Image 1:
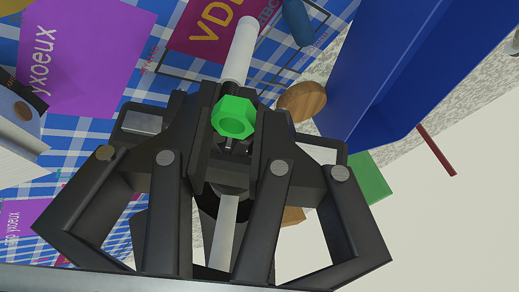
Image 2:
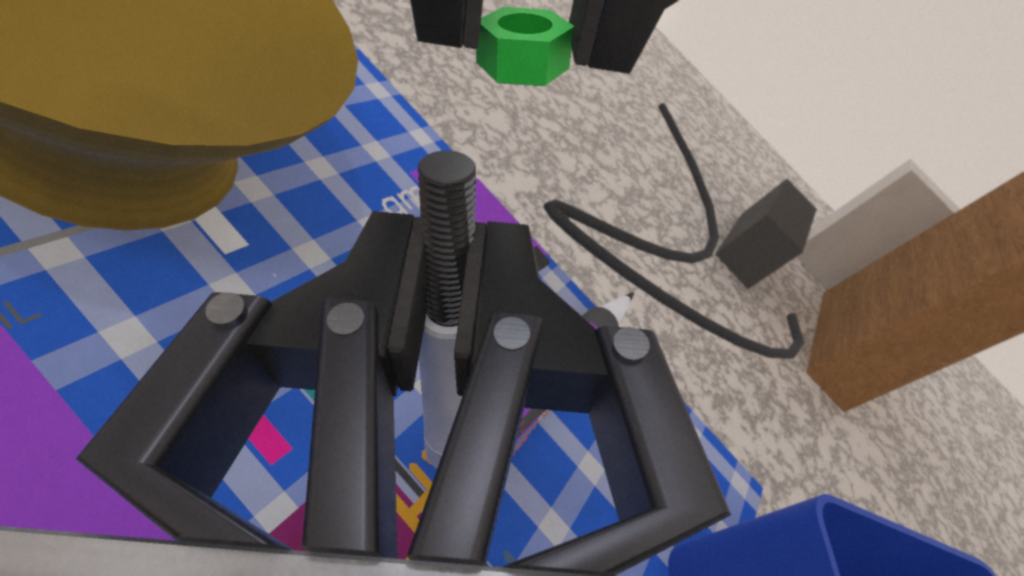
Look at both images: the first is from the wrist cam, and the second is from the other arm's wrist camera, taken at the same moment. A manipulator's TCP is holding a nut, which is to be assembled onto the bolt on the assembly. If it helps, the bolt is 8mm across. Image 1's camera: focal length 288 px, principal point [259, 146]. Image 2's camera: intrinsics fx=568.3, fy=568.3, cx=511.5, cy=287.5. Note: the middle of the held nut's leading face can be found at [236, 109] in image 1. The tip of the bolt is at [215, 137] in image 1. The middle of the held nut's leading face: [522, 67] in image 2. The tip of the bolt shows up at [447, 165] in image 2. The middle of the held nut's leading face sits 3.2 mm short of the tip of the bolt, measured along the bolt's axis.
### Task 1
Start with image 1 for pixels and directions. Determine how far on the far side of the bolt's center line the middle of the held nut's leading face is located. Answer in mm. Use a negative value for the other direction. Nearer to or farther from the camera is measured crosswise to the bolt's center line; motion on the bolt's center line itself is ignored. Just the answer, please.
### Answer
-25.4
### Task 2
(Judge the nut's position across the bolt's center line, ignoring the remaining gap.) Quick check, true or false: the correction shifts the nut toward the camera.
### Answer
False
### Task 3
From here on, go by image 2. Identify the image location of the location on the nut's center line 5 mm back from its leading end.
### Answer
[524, 35]
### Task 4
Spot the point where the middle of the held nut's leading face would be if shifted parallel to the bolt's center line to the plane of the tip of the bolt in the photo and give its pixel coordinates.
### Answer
[521, 87]
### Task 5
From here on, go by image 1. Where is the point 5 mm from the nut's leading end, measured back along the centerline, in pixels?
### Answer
[233, 121]
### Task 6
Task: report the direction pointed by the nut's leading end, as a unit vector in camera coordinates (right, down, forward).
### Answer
[0.18, -0.82, 0.54]
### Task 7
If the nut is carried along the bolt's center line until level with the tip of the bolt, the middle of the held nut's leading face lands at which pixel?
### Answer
[238, 101]
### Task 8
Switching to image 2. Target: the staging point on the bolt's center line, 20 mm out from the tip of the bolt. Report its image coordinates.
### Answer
[444, 5]
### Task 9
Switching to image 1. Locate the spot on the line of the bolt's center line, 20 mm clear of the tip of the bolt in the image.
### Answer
[202, 182]
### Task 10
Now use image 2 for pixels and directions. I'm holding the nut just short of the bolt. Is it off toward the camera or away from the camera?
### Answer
It's off away from the camera.
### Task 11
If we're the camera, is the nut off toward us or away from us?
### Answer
away from us
